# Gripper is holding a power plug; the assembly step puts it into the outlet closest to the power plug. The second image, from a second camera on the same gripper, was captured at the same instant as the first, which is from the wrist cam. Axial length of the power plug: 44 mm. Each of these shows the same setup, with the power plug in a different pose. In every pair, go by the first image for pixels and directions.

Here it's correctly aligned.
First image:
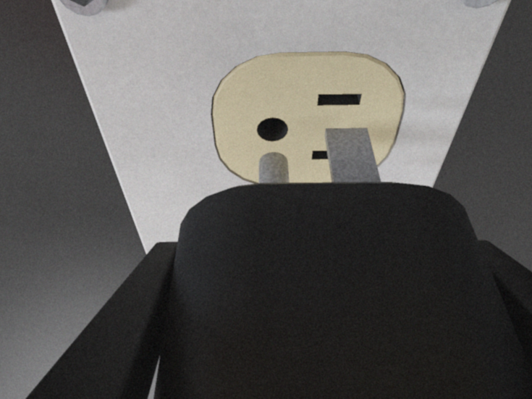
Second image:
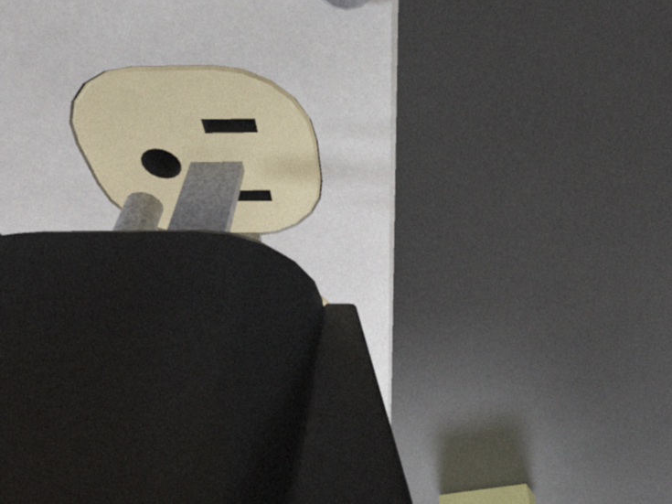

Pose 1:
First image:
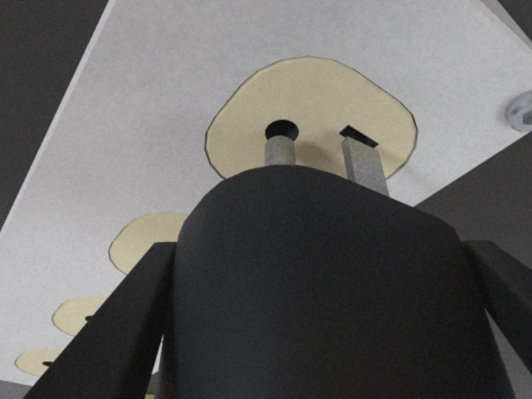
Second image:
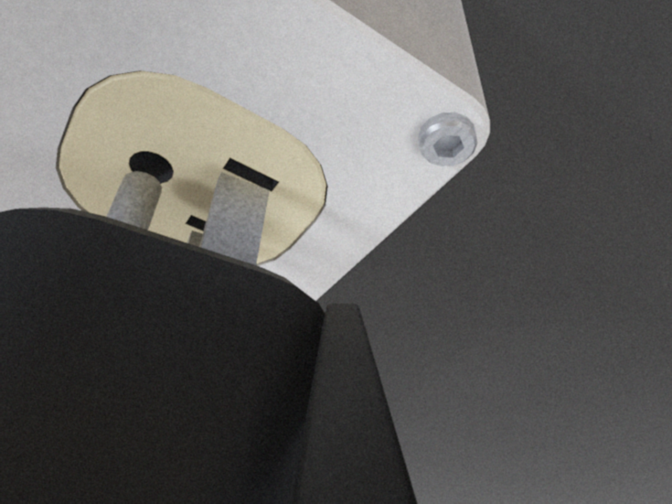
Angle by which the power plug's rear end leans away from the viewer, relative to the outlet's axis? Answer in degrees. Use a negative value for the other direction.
2
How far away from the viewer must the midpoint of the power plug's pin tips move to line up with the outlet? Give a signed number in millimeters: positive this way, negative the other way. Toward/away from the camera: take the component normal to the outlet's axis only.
0
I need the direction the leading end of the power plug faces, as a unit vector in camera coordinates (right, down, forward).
[0.01, -0.76, 0.65]

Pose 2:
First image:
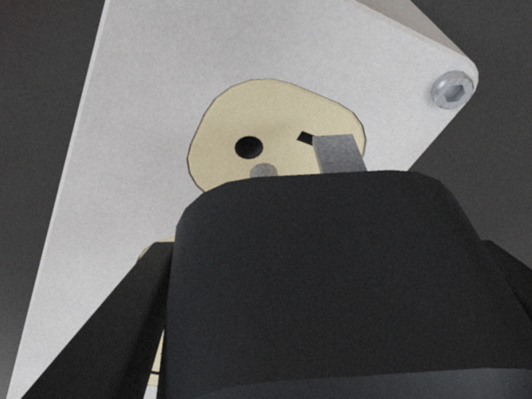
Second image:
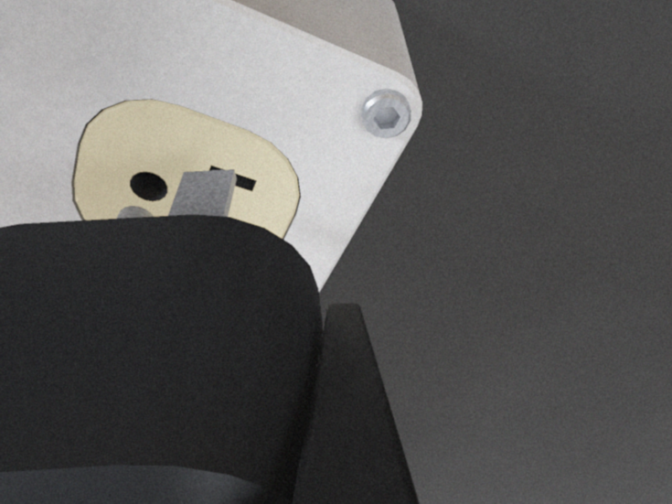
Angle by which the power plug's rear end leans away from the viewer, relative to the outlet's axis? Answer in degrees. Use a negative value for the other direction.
0
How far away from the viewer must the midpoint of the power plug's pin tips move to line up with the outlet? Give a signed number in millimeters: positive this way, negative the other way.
5
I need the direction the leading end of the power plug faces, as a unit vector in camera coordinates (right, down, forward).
[-0.05, -0.64, 0.77]

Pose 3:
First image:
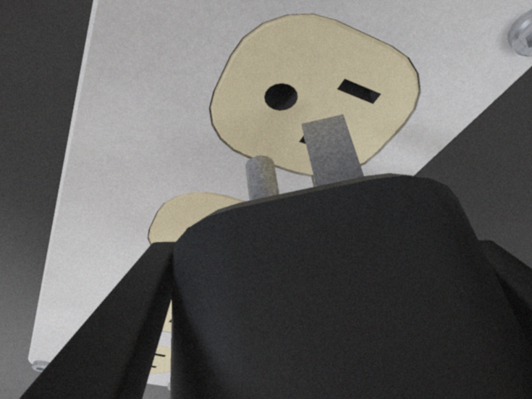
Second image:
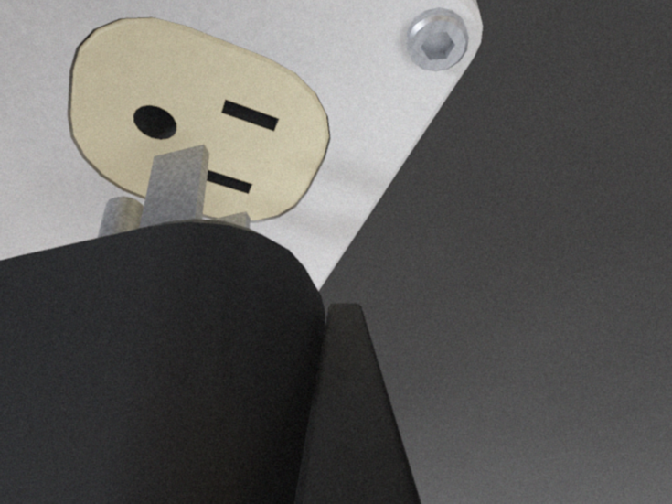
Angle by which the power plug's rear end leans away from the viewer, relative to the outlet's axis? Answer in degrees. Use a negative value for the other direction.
5
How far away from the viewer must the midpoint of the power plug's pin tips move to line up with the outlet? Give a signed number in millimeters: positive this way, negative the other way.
-3
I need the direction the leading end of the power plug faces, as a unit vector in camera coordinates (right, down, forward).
[-0.10, -0.78, 0.62]

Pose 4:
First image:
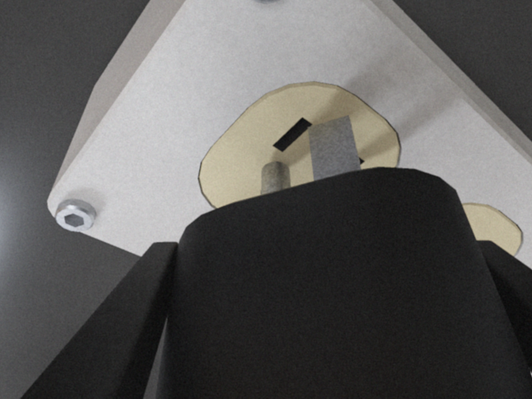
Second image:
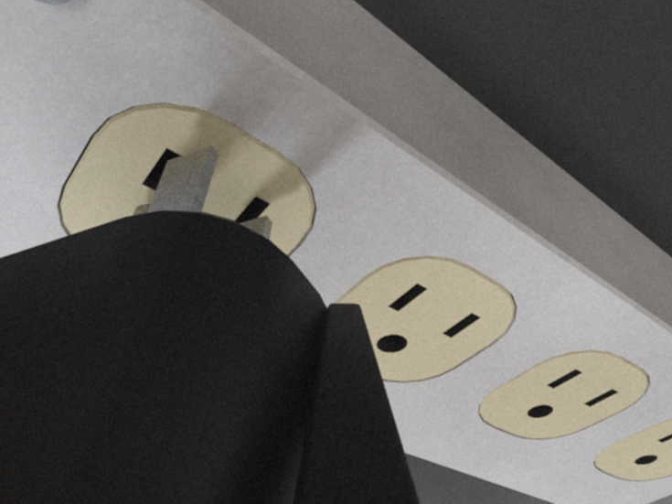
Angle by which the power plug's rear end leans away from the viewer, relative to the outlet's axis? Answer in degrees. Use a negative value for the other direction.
4
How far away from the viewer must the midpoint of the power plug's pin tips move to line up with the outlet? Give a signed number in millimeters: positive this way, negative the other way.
3
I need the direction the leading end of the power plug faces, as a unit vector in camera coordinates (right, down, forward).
[0.01, -0.74, 0.68]

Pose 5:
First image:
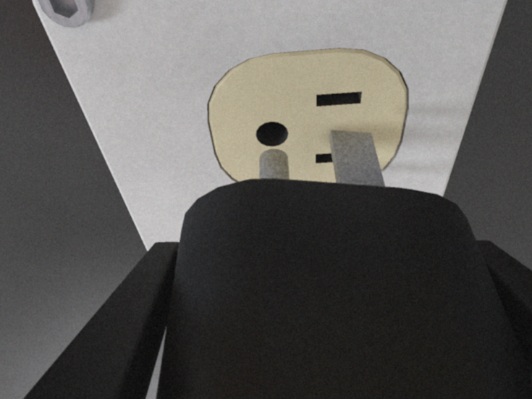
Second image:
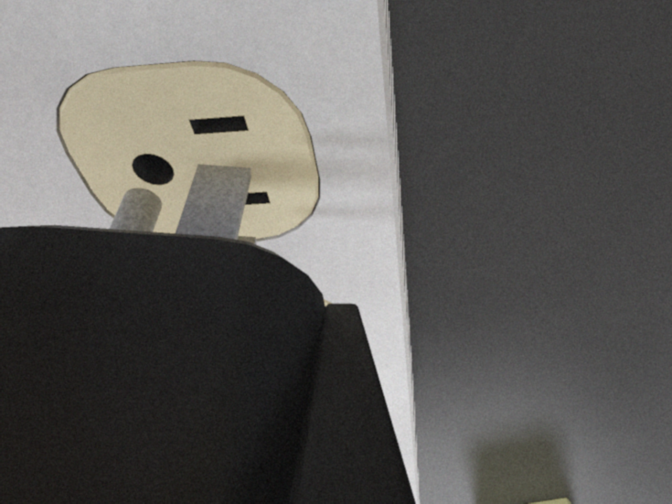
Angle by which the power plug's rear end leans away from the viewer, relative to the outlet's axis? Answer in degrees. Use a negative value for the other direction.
2
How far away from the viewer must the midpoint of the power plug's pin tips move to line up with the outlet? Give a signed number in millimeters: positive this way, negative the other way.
-2
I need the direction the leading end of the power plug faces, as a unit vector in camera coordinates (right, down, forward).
[0.01, -0.74, 0.68]
